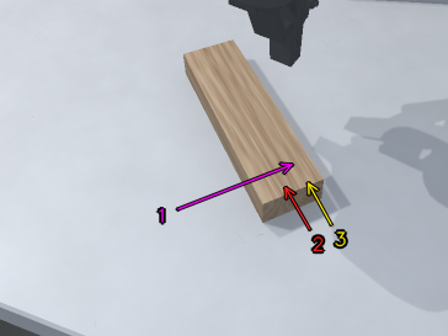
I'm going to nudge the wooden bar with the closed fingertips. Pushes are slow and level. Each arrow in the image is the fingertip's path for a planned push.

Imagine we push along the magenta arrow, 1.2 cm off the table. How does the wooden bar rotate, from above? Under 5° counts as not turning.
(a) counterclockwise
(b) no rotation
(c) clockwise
a

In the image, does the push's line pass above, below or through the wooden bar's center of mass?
Below it

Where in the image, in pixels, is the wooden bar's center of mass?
(246, 119)
